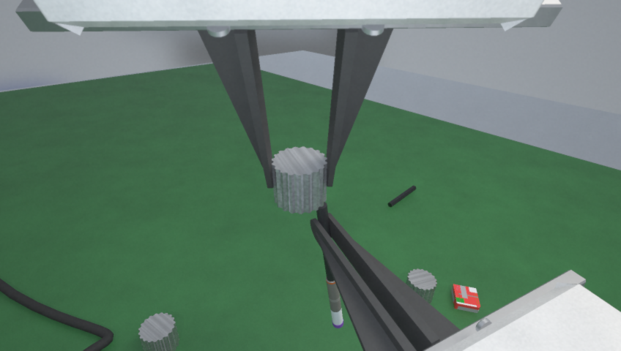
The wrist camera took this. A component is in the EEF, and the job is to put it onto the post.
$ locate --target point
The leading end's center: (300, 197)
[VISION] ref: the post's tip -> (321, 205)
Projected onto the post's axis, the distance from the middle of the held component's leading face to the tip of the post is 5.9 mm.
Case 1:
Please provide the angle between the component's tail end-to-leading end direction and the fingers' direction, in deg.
24
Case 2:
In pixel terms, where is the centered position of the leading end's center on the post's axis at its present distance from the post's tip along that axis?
(319, 195)
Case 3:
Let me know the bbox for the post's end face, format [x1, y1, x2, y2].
[315, 201, 327, 208]
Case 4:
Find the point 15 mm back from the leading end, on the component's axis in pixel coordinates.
(299, 170)
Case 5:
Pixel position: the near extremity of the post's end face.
(321, 208)
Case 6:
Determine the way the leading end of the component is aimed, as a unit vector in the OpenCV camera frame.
[0.00, 0.83, 0.55]
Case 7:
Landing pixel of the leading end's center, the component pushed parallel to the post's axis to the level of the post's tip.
(302, 207)
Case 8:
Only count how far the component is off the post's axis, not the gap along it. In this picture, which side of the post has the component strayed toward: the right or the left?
It has strayed toward the left.
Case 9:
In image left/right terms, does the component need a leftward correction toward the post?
No
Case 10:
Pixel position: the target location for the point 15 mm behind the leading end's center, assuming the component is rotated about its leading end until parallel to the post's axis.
(295, 170)
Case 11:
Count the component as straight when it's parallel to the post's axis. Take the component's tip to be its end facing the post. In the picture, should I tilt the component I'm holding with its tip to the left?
No
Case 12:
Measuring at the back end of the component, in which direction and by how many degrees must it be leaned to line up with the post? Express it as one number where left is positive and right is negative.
+7°
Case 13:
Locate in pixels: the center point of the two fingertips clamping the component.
(299, 180)
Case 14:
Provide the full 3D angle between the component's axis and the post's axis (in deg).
7
